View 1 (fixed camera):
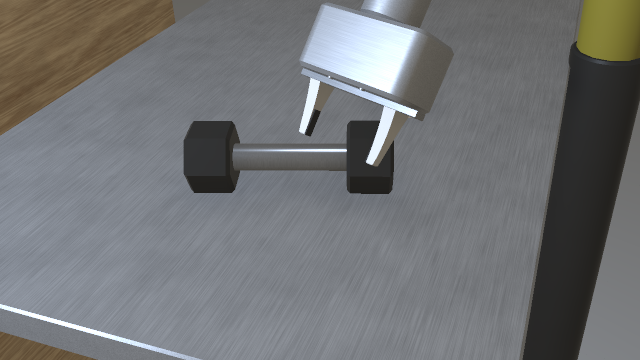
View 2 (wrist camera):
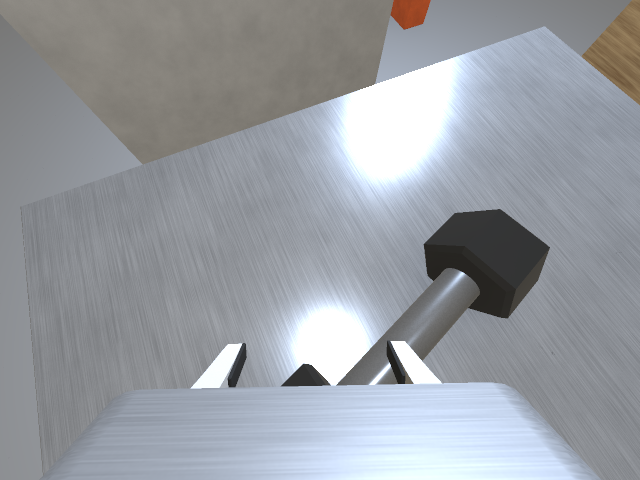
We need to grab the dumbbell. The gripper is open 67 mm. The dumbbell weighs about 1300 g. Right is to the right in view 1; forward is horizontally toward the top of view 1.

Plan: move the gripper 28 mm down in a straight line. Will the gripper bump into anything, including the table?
Yes
